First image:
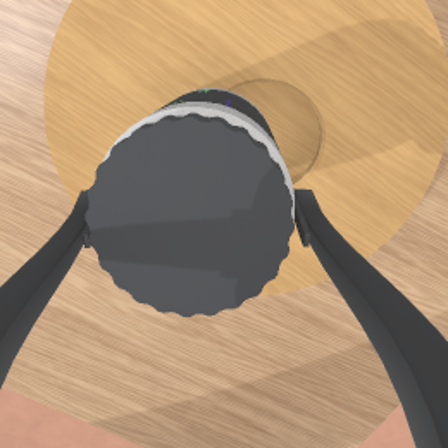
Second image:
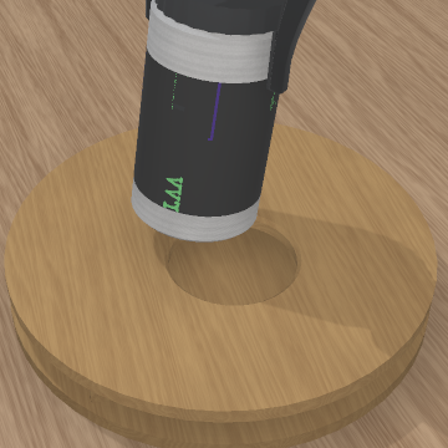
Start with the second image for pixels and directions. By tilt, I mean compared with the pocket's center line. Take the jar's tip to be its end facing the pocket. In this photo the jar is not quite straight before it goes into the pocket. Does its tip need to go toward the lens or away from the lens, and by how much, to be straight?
Away from the lens, 7°
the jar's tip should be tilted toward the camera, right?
no
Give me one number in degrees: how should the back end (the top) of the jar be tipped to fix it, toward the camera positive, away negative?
+7°
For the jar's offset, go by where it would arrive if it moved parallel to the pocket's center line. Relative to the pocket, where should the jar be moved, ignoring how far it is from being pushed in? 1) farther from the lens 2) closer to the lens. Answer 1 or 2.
2
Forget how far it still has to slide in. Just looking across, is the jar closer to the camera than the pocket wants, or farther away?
farther away
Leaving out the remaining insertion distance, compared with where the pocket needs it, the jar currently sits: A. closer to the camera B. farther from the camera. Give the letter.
B
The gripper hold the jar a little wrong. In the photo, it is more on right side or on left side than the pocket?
Left side
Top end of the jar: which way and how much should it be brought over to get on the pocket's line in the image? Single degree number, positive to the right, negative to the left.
-7°
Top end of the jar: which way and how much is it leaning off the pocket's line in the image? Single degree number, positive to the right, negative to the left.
7°
